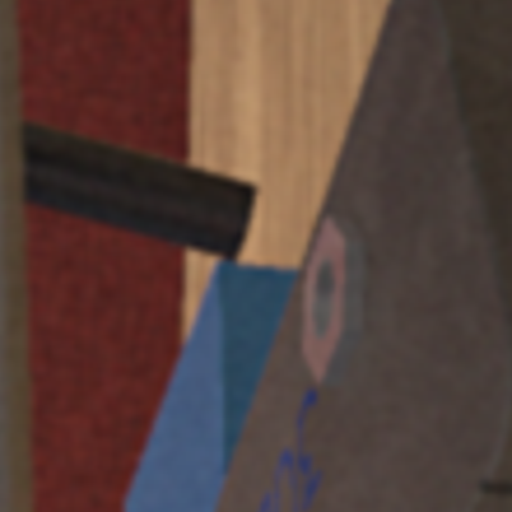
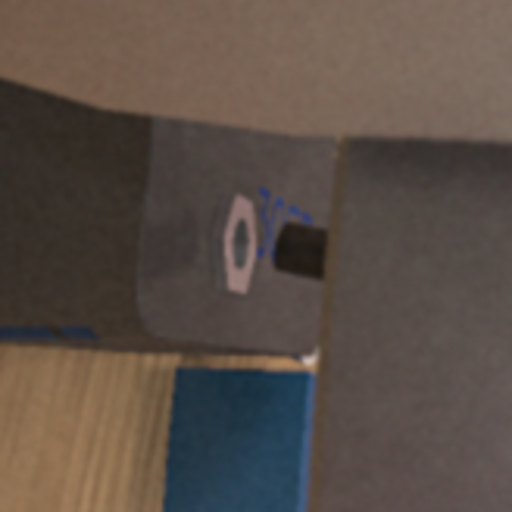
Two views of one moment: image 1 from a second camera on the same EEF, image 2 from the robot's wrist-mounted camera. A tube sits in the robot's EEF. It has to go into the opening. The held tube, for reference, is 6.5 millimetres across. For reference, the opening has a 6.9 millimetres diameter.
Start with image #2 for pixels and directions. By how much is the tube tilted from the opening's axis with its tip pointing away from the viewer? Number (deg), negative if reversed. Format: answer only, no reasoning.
4.8
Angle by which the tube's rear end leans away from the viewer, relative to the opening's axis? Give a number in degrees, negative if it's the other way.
-4.8
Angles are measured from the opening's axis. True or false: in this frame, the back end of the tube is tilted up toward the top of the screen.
False
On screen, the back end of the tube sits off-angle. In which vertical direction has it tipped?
Down
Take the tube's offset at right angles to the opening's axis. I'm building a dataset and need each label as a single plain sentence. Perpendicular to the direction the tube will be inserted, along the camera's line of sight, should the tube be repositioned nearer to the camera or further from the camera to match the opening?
It should be repositioned further from the camera.
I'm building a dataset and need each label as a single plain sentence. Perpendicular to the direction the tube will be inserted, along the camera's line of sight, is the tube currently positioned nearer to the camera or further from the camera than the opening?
It is positioned nearer to the camera.
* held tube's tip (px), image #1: (246, 223)
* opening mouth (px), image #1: (323, 298)
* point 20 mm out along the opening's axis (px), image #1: (82, 275)
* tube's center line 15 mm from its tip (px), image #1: (62, 171)
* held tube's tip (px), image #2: (284, 246)
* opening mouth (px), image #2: (241, 244)
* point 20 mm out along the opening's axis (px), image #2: (390, 247)
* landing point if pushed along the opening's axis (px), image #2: (223, 245)
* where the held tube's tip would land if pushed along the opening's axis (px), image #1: (342, 234)
